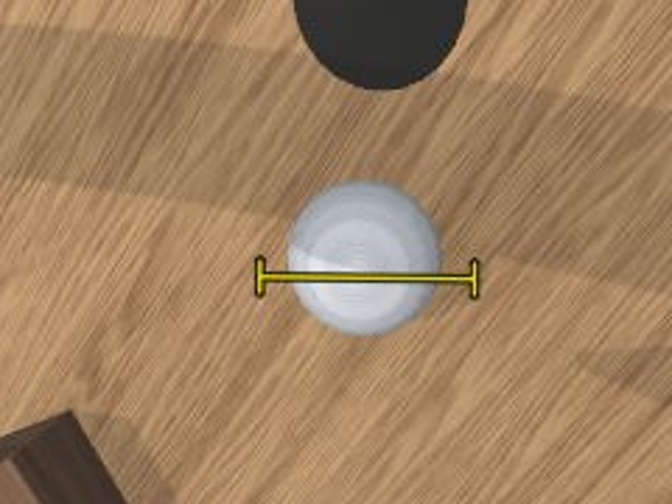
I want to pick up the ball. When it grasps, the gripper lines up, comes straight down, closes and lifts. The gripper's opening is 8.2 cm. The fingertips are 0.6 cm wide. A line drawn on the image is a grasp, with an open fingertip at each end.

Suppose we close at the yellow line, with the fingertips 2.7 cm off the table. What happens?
It's held firmly, and lifts cleanly.
